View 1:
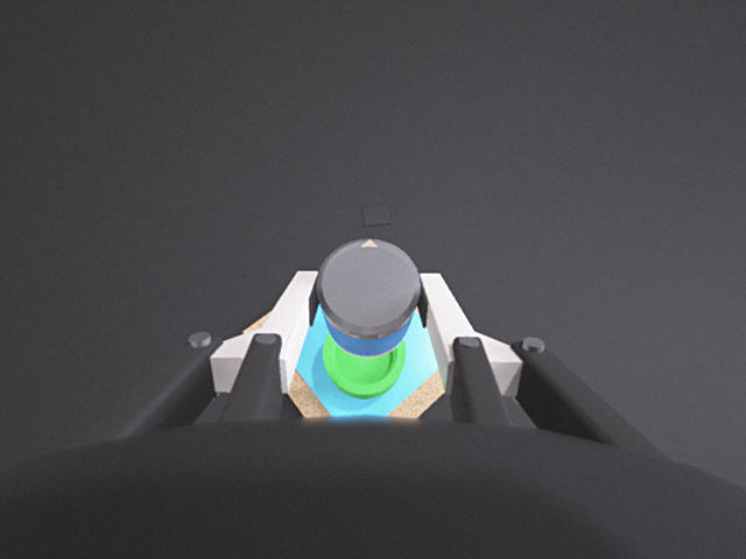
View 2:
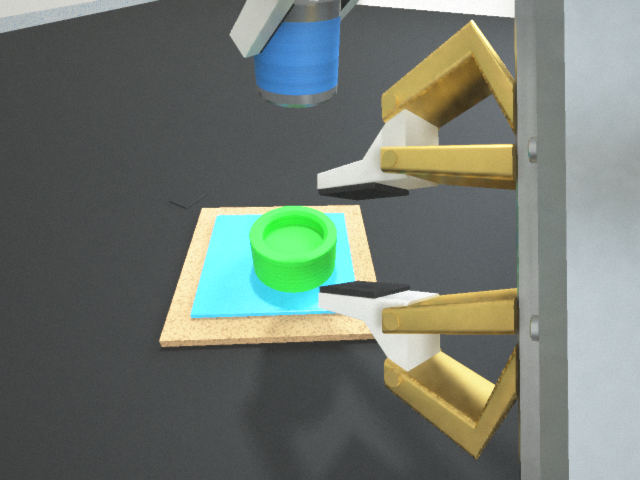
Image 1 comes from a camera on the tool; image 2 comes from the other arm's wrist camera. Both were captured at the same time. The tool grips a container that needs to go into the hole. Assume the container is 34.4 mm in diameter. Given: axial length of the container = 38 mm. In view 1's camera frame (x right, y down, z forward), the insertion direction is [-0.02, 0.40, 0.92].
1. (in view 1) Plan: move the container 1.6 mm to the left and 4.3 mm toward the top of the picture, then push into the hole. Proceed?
Yes. It's already straight, so go ahead.
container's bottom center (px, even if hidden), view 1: [367, 317]
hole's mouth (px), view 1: [364, 351]
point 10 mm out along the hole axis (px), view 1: [364, 347]
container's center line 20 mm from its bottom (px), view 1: [368, 301]
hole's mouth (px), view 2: [293, 231]
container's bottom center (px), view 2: [297, 94]
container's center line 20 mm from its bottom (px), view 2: [296, 43]
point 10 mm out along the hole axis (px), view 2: [292, 217]
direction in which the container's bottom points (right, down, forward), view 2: [-0.02, 0.75, 0.66]
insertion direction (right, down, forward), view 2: [-0.02, 0.75, 0.66]
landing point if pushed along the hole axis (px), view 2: [300, 232]
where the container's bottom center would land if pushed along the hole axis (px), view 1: [367, 358]
